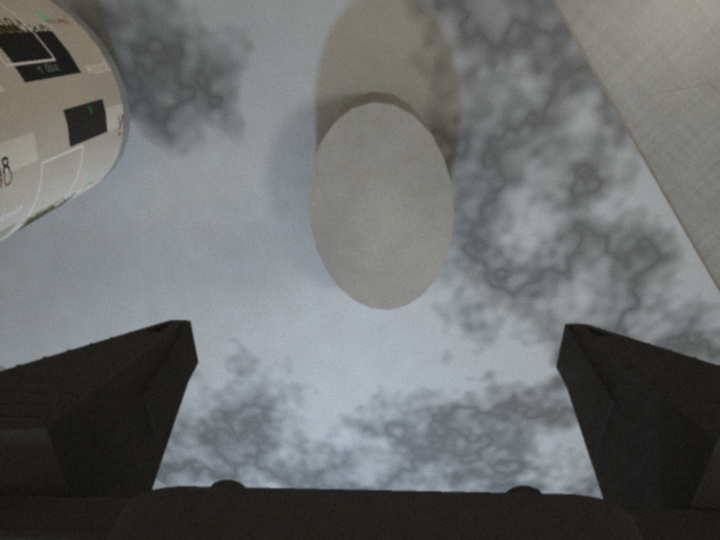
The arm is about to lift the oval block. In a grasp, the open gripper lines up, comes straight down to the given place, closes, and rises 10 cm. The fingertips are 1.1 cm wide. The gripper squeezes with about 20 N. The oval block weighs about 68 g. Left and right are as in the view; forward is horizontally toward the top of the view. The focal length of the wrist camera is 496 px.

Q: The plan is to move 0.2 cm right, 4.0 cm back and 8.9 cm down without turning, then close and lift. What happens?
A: It slips out as the fingers close.
